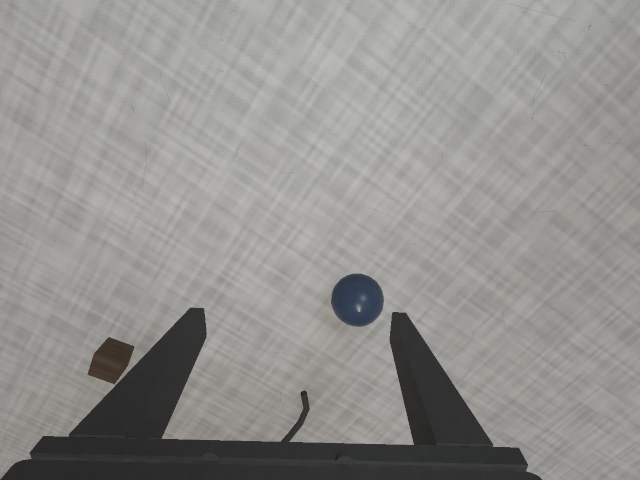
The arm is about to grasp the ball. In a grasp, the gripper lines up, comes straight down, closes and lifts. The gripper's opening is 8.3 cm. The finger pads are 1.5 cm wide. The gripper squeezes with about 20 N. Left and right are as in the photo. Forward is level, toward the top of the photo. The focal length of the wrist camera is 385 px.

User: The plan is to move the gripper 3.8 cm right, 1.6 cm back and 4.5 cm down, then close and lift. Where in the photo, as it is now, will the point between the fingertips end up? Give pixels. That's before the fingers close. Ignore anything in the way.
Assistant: (369, 302)

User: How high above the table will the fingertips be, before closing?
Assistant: 1.8 cm

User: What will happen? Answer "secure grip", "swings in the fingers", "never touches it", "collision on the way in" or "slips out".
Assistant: secure grip

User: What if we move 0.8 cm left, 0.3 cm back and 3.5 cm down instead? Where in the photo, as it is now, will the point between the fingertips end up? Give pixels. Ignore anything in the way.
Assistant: (287, 291)

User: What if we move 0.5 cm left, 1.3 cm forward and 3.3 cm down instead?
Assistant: (292, 266)

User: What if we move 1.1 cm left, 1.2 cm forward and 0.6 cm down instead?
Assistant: (273, 293)

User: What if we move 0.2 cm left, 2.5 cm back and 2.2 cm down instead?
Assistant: (298, 339)

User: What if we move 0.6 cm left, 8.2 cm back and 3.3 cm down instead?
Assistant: (294, 408)

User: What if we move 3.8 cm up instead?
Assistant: (291, 384)

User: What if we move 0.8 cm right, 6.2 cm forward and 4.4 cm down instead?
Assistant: (317, 165)
